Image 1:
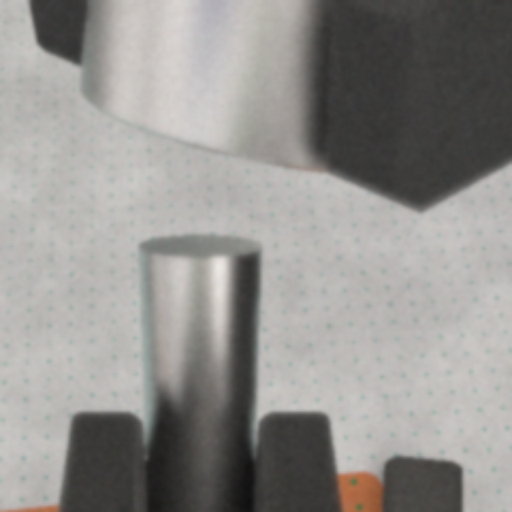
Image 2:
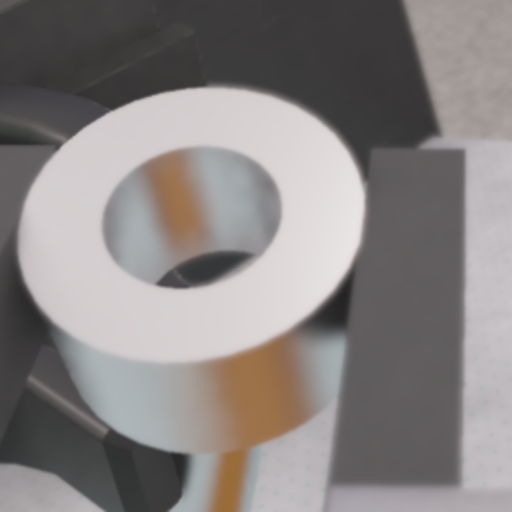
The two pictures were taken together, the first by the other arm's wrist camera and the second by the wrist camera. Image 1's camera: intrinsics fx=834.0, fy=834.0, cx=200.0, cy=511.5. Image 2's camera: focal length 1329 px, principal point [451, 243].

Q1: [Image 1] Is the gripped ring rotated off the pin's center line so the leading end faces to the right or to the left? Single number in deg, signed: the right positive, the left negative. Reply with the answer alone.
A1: -11

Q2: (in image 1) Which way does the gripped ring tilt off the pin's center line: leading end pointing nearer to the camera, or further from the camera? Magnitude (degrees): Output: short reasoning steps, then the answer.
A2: If it were straight, the gripped ring would be seen about 87° from end-on
It's seen about 81° from end-on
Its tail end leans 87 - 81 = 6° nearer to the camera, so its leading end points further from the camera
=> further, 6 degrees

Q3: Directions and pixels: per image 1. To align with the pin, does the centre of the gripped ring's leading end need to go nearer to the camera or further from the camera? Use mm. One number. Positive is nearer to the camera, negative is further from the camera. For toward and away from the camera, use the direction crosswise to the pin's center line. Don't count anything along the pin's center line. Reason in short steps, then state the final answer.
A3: Image 1: leading end at [248, 124], pin at [200, 245]
Image 2: leading end at [220, 316], pin at [230, 337]
Let g be the gap along the axis, d the offset away from image 1's camera, and s the offset to the right in image 1
s ≈ 4.3 mm
In image 1 it looks 10.5 mm out along the axis: 0.98 g + 0.18 d = 10.5
In image 2 it looks -1.2 mm across the axis (right is positive): 0.73 d - 0.68 s = -1.2
Solving: g = 10.3 mm, d = 2.4 mm
=> 2.4
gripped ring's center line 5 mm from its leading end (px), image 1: [261, 62]
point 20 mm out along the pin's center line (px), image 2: [247, 219]
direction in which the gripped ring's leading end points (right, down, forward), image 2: [0.01, 0.59, 0.81]
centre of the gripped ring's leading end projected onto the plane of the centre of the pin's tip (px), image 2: [213, 372]
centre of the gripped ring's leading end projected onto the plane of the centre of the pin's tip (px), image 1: [246, 241]

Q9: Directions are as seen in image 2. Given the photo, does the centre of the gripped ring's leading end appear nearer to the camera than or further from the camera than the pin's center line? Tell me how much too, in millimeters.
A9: nearer, 4.7 mm

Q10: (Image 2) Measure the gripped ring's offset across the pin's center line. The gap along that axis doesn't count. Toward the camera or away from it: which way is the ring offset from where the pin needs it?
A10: Toward
